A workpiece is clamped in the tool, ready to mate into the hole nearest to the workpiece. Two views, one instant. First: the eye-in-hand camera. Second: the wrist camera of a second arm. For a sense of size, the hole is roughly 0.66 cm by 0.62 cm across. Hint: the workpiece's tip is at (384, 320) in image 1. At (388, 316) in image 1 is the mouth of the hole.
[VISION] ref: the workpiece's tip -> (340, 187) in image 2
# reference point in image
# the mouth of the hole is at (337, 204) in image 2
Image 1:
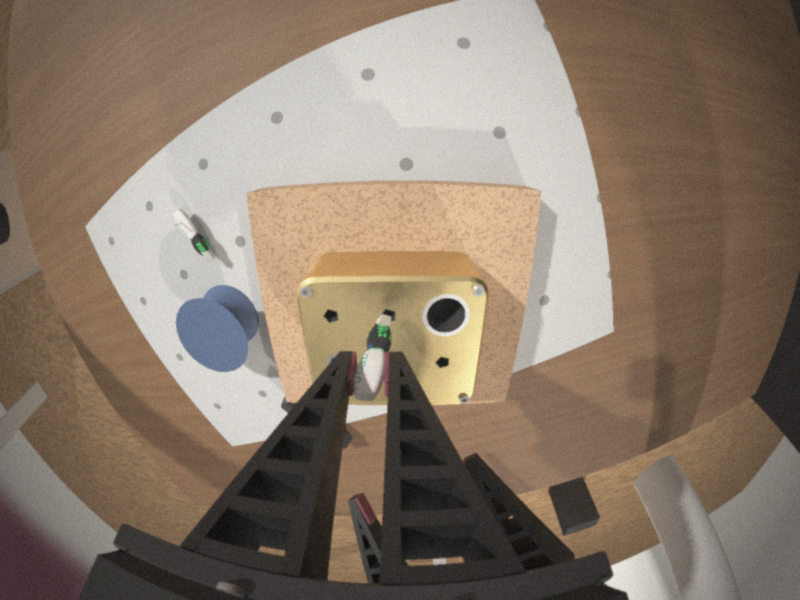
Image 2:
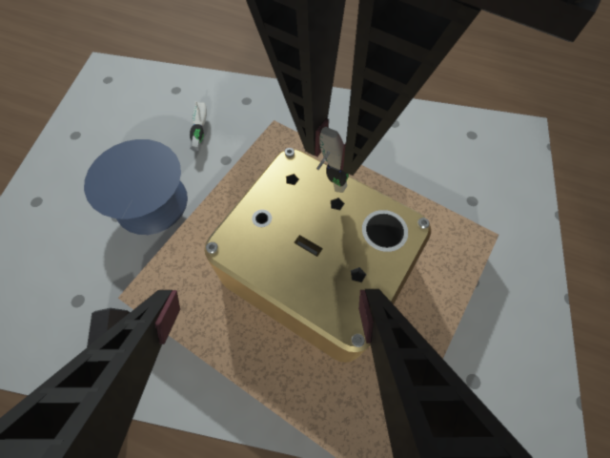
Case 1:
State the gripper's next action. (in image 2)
Swing the workpiece's back end 10° to the right and 5° away from the viewer, pivoting on its tip. Shift the workpiece 0.33 cm toward the viewer. Then push it straight in.
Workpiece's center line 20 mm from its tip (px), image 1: (375, 354)
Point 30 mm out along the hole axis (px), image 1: (386, 357)
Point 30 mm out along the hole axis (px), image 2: (343, 165)
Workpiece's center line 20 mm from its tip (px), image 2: (335, 162)
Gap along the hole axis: 0.90 cm
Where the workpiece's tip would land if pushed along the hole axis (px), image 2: (338, 198)
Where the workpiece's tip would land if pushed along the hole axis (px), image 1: (385, 309)

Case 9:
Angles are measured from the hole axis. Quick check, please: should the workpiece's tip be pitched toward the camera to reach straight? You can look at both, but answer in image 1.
No

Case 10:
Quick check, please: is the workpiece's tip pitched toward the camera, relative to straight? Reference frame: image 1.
Yes

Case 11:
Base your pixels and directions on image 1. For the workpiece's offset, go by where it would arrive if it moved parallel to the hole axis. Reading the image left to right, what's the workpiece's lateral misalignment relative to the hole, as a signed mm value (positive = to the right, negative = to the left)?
-1.3 mm

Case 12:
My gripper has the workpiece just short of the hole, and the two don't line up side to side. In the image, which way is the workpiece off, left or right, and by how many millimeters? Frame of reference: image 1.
Left, 1.3 mm
